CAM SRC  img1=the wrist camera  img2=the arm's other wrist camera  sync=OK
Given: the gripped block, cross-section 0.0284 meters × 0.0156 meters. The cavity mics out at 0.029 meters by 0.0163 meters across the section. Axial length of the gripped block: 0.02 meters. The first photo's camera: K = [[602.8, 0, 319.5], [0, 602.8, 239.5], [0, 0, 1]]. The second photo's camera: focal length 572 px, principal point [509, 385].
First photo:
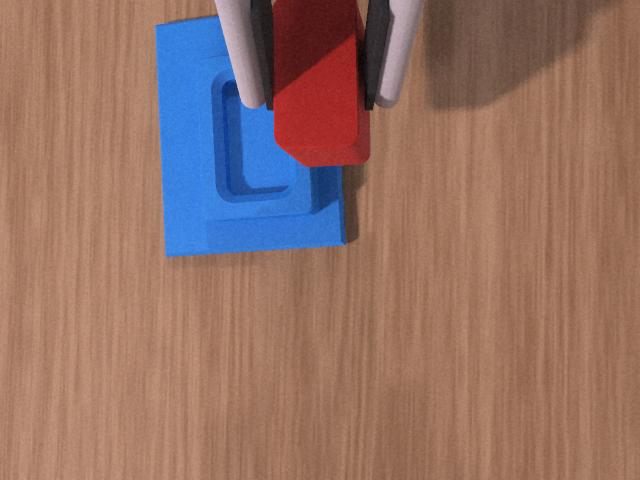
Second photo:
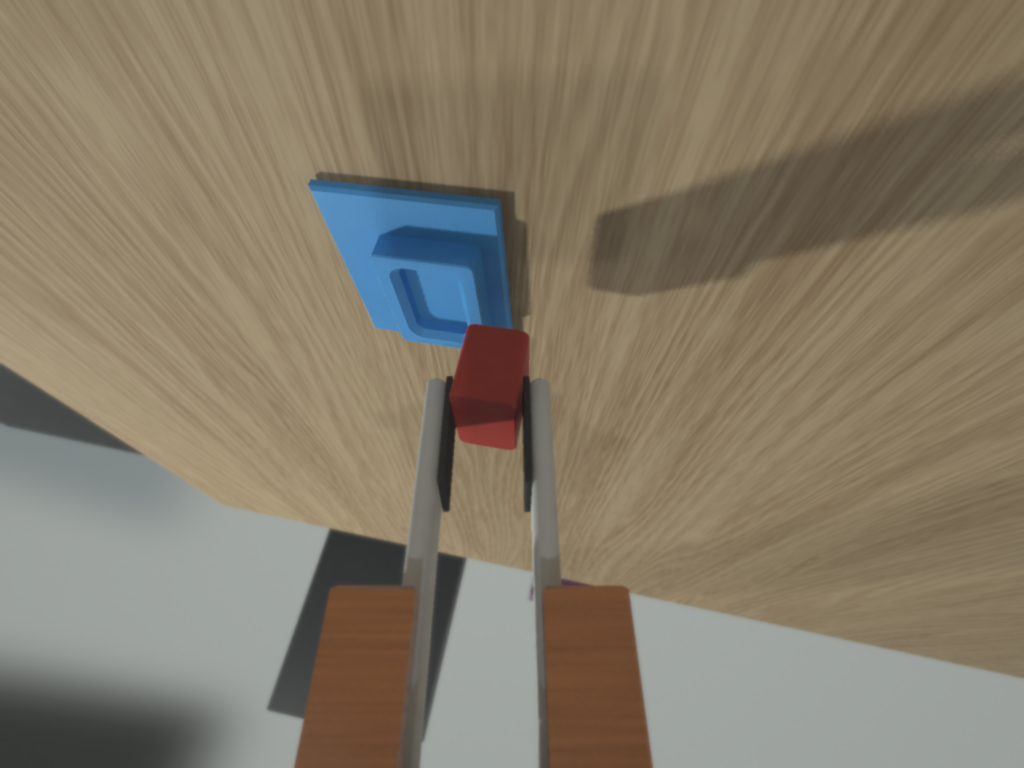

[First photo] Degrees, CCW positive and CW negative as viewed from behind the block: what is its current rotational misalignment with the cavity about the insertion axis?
-2.1°
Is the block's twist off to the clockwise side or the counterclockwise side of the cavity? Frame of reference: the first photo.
clockwise
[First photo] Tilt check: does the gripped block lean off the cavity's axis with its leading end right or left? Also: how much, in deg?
Left, 1.1 degrees
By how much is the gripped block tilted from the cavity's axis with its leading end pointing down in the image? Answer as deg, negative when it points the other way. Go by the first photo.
0.6
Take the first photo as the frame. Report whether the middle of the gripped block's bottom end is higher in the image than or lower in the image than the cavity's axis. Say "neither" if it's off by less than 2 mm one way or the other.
Higher
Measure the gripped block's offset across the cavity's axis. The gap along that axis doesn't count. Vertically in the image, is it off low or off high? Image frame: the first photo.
High
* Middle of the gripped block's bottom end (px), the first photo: [332, 99]
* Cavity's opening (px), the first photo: [252, 133]
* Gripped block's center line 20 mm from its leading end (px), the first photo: [314, 69]
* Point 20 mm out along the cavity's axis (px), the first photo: [223, 113]
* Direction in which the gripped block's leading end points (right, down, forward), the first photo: [0.18, 0.05, 0.98]
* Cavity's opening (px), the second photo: [433, 308]
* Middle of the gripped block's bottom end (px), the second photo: [500, 356]
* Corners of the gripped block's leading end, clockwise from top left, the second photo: [466, 321], [530, 330], [528, 386], [475, 378]
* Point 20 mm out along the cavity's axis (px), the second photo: [414, 369]
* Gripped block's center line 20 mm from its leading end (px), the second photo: [484, 425]
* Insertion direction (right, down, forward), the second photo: [0.20, -0.87, 0.45]
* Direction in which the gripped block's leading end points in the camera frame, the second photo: [0.18, -0.87, 0.46]
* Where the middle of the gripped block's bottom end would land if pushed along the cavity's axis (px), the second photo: [510, 315]
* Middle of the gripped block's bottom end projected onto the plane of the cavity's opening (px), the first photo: [343, 114]
